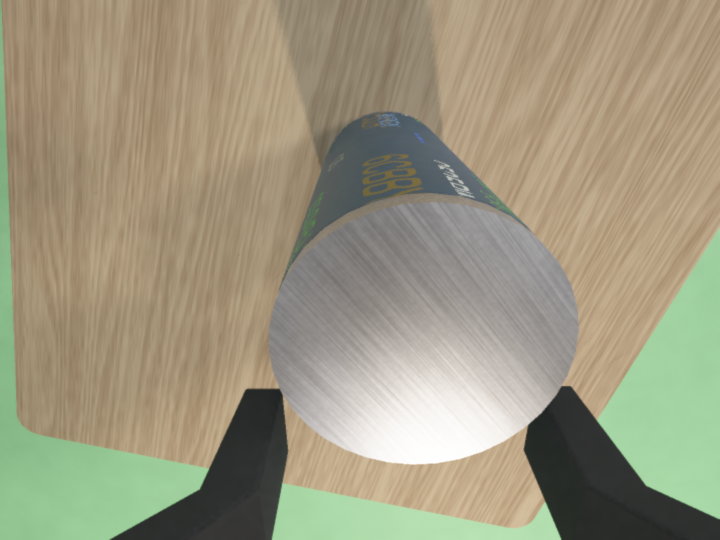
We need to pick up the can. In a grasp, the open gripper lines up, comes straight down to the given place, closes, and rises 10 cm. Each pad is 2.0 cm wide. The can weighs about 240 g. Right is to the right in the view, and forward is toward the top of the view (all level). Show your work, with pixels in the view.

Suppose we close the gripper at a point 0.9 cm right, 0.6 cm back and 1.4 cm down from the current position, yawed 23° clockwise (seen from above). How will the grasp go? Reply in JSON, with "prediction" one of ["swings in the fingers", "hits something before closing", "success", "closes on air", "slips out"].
Open fingertips: [334, 369] and [528, 432]
Their height above the table: 10.3 cm
Way in: a finger hits the can at [343, 428].
Answer: {"prediction": "hits something before closing"}
